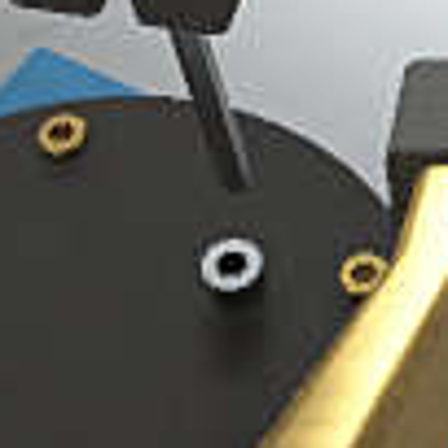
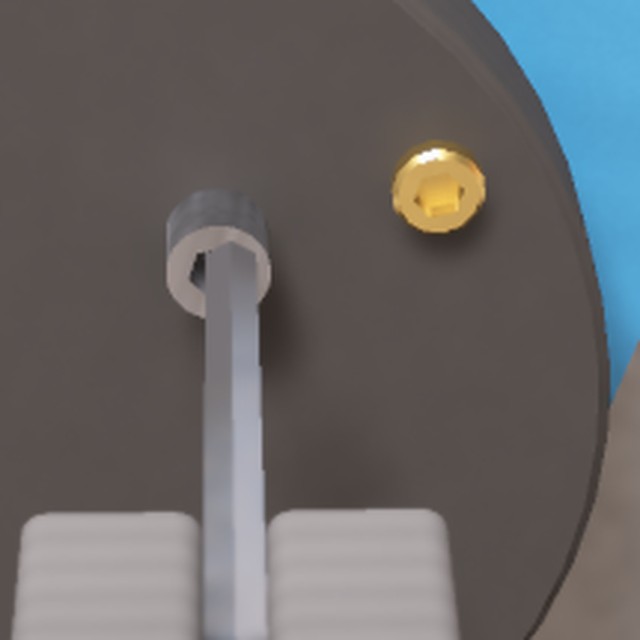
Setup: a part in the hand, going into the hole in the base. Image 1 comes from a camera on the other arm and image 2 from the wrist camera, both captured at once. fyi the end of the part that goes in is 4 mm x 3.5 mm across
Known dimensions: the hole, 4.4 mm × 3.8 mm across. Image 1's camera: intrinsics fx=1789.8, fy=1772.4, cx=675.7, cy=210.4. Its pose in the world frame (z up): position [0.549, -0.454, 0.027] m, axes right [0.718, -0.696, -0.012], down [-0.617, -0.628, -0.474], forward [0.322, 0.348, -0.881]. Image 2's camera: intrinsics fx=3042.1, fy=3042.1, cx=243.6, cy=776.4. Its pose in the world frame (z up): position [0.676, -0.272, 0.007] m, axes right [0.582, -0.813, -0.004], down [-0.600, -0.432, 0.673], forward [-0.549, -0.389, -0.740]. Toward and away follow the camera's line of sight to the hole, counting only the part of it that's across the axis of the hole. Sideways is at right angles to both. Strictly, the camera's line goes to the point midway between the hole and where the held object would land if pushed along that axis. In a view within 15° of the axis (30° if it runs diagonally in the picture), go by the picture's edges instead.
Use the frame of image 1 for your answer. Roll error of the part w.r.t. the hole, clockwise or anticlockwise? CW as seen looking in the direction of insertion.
anticlockwise
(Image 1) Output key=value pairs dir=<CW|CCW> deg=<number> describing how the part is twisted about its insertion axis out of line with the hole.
dir=CCW deg=17
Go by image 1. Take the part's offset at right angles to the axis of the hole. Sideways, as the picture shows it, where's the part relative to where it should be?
Too far right
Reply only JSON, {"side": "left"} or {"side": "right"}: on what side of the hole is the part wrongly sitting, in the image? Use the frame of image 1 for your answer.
{"side": "right"}
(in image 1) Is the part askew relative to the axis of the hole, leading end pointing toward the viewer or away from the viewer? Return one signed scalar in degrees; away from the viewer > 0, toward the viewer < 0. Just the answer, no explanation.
-1
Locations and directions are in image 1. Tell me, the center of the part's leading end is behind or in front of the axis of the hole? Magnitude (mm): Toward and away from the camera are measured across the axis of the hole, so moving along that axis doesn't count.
behind, 4.7 mm
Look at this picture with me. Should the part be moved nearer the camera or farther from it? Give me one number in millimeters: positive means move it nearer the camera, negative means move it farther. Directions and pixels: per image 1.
+4.7 mm
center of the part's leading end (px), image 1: (237, 183)
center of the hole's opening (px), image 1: (231, 264)
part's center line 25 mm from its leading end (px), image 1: (196, 59)
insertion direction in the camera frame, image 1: [-0.02, 0.54, 0.84]
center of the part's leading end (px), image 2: (230, 265)
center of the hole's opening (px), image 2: (218, 273)
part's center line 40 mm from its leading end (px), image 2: (235, 592)
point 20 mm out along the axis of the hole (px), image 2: (222, 420)
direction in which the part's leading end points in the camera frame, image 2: [-0.01, -0.60, 0.80]
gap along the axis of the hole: 10.2 mm
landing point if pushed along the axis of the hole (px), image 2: (228, 195)
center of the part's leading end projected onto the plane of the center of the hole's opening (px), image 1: (251, 225)
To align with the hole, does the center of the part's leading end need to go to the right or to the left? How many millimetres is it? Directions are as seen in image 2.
left, 0.9 mm
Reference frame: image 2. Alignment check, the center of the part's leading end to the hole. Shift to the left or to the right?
left
